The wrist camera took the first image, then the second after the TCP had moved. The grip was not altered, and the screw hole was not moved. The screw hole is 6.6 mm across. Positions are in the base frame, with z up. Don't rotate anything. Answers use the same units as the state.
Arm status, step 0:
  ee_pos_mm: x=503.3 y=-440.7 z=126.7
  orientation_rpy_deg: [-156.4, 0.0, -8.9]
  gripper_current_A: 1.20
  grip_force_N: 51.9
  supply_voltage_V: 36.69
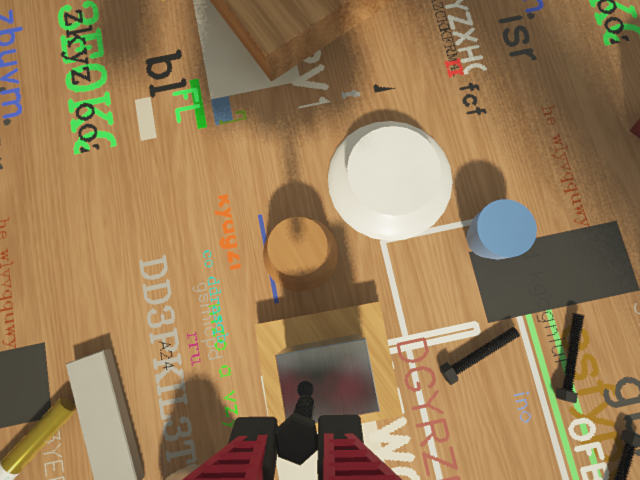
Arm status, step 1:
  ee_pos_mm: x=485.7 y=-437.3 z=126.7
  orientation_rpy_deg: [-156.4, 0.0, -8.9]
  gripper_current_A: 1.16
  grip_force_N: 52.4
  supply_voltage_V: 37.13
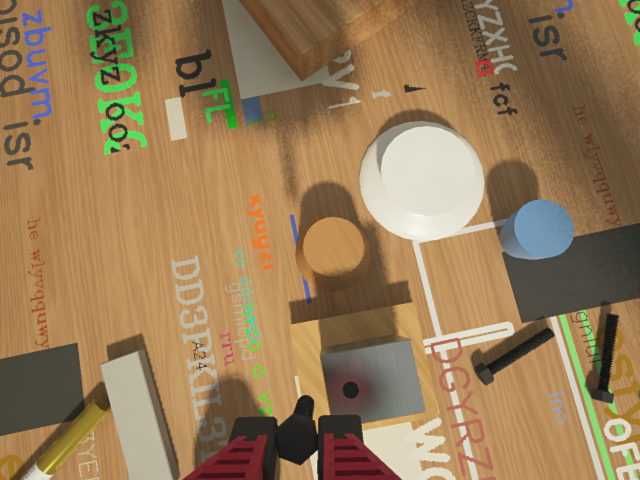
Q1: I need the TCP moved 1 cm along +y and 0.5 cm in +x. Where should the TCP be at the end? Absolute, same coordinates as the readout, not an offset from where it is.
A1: x=490.7 y=-427.3 z=126.7
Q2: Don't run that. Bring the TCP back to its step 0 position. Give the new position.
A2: x=503.3 y=-440.7 z=126.7
